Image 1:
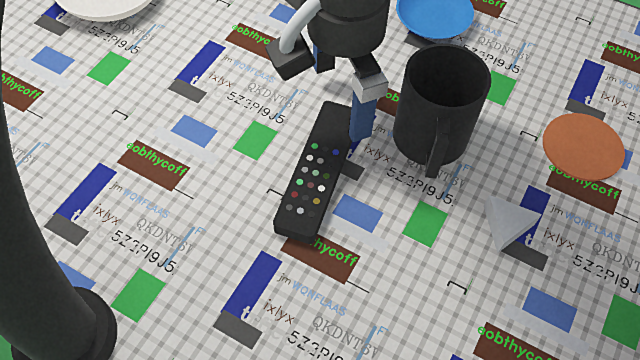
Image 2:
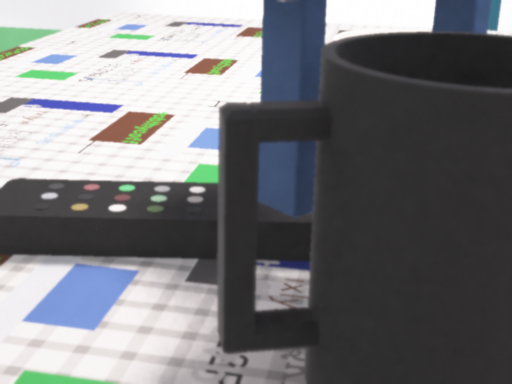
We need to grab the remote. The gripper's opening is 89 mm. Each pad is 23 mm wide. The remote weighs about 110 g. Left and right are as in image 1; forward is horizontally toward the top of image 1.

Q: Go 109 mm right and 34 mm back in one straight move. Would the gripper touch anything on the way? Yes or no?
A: Yes
